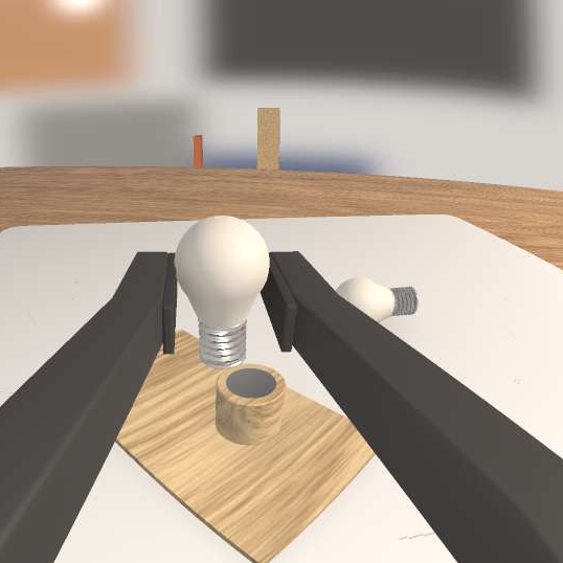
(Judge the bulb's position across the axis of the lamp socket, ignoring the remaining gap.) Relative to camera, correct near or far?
Far
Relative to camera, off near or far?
Near
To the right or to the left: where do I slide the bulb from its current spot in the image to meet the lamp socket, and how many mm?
To the right, 7.7 mm
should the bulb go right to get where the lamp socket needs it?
yes
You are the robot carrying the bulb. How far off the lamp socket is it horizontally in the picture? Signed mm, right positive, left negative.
-7.7 mm
